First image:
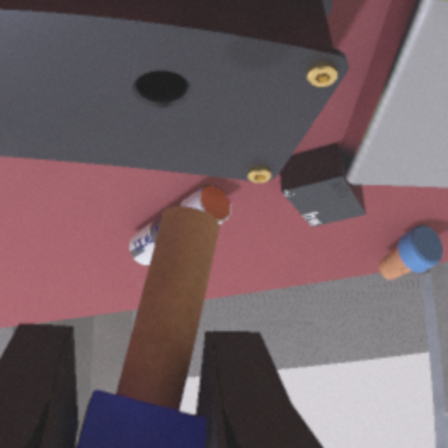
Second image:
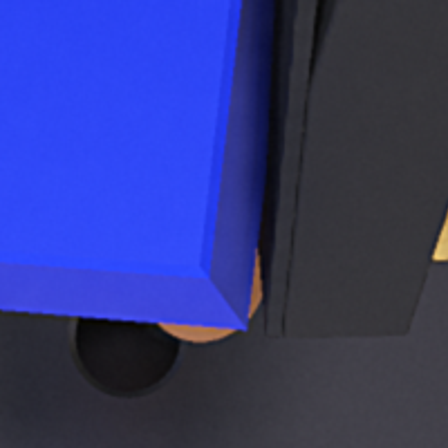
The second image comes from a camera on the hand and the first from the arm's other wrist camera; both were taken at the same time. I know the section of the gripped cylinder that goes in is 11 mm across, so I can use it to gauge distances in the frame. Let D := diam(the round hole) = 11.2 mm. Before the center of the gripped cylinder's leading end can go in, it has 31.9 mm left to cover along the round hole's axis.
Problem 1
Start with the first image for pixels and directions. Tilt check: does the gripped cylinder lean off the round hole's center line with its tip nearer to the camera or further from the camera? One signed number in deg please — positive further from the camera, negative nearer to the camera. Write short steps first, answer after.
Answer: If it were straight, the gripped cylinder would be seen about 64° from end-on
It's seen about 62° from end-on
Its rear end leans 64 - 62 = 2° nearer to the camera, so its tip points further from the camera
Answer: +2
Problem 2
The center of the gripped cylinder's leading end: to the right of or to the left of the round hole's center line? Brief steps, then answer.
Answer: Tip at (190, 221), round hole at (161, 89)
Gap along the axis ≈ 31.9 mm
Pushed straight in, it lands at (189, 89)
Its miss has a component of 28.0 px to the right
Scale that way ≈ 4.67 px/mm
Offset = 28.0 / 4.67 = 6.0 mm
Answer: right
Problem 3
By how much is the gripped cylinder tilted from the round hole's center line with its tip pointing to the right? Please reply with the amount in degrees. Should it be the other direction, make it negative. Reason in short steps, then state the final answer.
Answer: Tip at (190, 221)
30 mm back along its center line: (154, 376)
If it were straight, that would be at (189, 381)
The difference has a component of 35.8 px to the left
At about 5.93 px/mm, that's 35.8 / 5.93 = 6.0 mm
Its rear end leans asin(6.0 / 30) = 12° that way, so its tip points to the right
Answer: +12
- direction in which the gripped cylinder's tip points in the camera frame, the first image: [0.24, -0.90, 0.37]
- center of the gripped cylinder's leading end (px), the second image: (202, 274)
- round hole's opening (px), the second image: (128, 335)
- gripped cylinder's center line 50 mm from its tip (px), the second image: (73, 102)
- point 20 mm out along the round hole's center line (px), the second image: (131, 304)
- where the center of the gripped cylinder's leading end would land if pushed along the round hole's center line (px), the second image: (184, 330)
